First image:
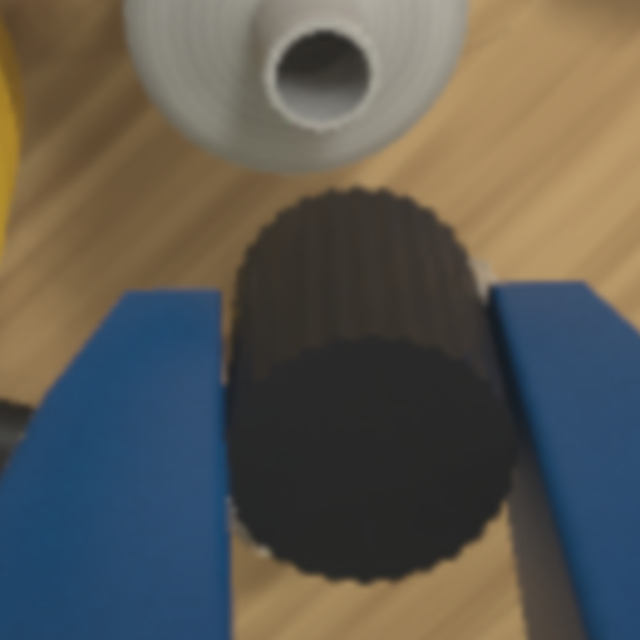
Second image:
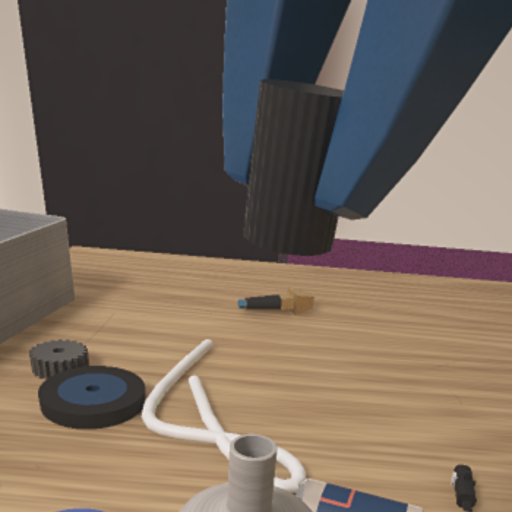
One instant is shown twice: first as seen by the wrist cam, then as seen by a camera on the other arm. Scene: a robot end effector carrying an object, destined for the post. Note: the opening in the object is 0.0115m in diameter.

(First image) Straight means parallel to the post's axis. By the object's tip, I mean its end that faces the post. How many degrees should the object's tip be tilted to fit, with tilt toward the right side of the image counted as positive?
-5°
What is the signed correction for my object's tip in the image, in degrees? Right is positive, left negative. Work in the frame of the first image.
-5°
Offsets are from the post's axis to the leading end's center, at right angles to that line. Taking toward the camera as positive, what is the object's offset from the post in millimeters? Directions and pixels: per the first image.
-1.4 mm
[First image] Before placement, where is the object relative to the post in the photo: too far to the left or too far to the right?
It's too far to the left.
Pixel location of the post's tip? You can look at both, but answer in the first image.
(323, 76)
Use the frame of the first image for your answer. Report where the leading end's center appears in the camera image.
(355, 297)
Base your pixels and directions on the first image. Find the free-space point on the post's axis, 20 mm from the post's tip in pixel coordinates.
(350, 147)
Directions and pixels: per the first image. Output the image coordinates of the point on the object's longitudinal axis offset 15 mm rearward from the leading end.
(363, 400)
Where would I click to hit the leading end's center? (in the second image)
(288, 239)
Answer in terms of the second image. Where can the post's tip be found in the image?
(253, 446)
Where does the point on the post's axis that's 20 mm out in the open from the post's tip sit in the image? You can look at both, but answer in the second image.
(259, 362)
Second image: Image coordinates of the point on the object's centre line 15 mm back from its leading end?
(302, 145)
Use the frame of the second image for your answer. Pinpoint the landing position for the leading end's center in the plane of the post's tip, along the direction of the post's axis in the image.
(269, 448)
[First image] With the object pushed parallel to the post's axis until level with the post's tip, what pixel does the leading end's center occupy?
(293, 102)
